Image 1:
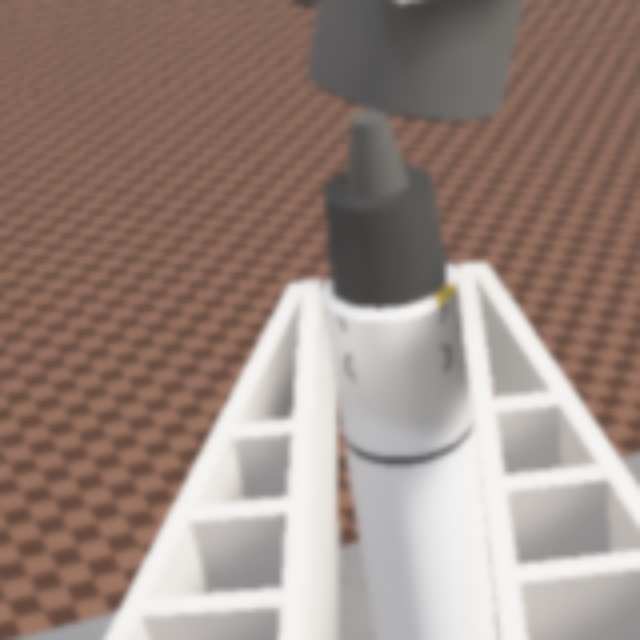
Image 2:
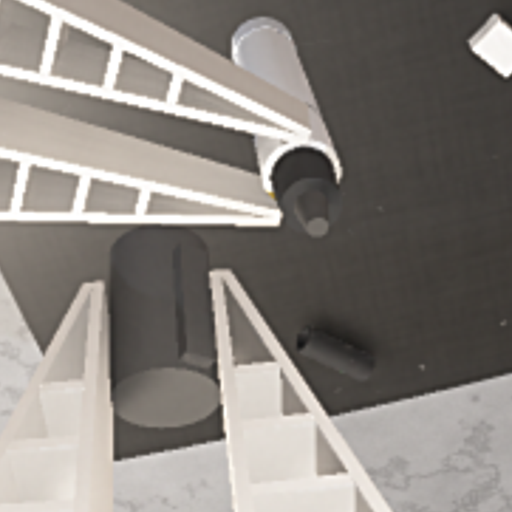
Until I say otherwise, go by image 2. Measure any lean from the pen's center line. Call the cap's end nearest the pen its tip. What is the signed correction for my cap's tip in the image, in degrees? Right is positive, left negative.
-2°
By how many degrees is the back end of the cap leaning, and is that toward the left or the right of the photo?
2°, toward the left.
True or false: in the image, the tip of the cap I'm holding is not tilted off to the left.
True
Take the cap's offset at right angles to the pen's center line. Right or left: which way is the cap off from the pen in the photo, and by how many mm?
Left, 29.7 mm
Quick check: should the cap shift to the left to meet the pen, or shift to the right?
It should shift to the right.
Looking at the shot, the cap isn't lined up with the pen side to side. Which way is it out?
Left
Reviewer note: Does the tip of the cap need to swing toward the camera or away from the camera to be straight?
The tip needs to swing 17° away from the camera.
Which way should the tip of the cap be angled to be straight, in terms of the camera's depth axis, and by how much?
Away from the camera, 17°
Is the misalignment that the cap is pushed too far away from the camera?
No
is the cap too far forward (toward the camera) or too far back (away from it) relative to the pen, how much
too far forward, 8.6 mm
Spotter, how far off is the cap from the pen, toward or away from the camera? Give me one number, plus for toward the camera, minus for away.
+8.6 mm
